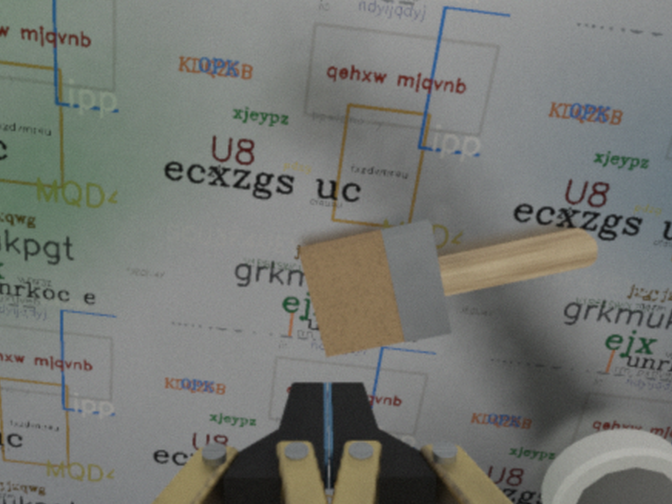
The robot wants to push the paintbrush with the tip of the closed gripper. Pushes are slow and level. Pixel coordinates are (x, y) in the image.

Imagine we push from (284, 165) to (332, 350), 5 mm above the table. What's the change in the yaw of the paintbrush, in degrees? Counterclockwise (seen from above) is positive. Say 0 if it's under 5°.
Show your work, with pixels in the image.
In the image, it goes mostly down.
The center of mass is at (419, 281).
The push's line passes left of the center of mass.
Pushing down, left of the center of mass, turns it counterclockwise.
Answer: 44
